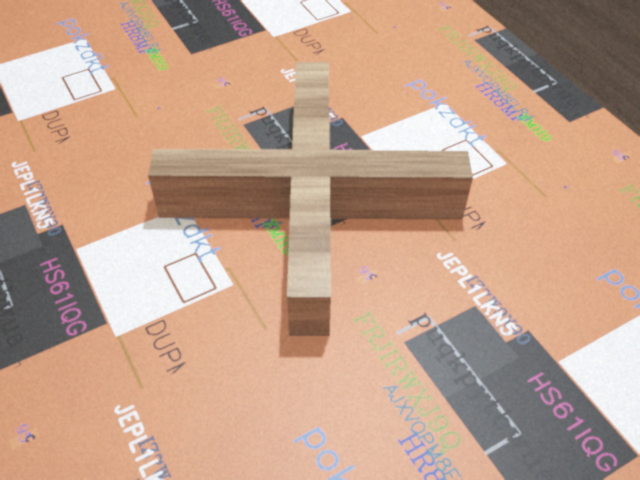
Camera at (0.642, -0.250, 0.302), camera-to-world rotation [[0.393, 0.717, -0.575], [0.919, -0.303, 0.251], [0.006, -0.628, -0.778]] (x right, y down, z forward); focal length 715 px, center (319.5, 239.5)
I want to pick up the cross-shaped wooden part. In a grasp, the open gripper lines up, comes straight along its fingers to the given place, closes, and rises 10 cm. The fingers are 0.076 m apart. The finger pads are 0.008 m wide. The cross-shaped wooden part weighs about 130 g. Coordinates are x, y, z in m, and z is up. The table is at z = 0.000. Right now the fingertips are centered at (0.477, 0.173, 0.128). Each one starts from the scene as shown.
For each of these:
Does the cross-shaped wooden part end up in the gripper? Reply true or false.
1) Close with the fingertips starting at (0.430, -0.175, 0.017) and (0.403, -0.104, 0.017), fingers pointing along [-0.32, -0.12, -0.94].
false
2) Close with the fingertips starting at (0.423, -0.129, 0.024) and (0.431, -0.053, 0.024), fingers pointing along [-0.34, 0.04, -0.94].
false
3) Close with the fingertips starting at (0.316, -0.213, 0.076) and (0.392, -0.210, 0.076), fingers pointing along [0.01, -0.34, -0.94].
false
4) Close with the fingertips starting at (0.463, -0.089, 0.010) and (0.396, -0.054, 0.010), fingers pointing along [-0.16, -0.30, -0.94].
true
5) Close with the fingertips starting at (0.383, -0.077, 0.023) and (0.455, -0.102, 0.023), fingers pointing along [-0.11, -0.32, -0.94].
true
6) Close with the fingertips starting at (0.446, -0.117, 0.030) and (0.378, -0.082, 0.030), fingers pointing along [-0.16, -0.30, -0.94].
true
